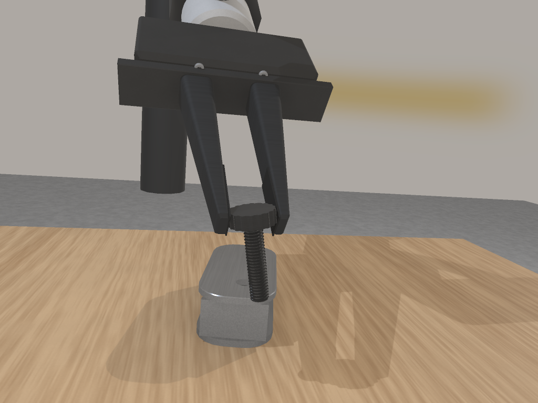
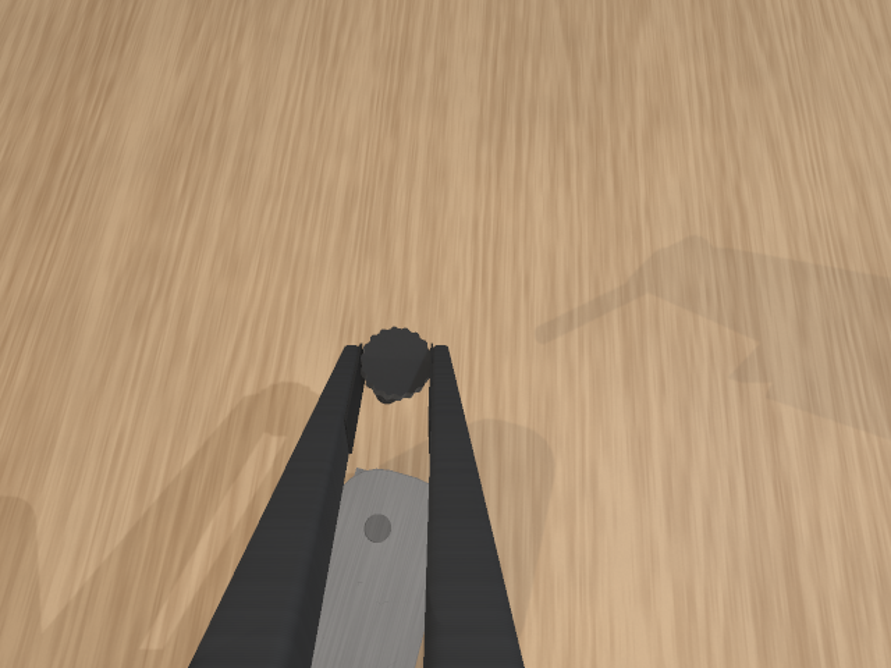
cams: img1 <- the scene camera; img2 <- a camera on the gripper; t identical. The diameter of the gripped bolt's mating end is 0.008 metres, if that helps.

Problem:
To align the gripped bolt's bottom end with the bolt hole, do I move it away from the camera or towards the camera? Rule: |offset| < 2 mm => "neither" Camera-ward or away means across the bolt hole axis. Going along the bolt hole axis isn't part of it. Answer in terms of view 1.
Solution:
away

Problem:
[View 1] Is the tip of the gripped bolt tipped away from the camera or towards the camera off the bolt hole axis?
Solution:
away

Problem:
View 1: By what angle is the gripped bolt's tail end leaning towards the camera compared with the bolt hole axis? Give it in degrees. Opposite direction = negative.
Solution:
3
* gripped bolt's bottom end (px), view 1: (259, 298)
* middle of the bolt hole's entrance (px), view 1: (244, 282)
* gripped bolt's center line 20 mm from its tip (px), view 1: (255, 252)
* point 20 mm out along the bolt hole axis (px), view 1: (247, 245)
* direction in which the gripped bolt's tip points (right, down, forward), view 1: [0.08, 0.97, 0.24]
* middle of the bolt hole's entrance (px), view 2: (377, 528)
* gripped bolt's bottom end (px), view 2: (387, 392)
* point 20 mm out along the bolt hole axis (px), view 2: (369, 528)
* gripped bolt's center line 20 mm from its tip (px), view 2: (391, 377)
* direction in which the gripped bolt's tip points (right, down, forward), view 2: [-0.17, 0.33, 0.93]
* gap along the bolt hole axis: 11.3 mm
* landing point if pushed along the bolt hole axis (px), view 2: (390, 400)
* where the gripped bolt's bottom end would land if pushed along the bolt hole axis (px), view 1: (257, 323)
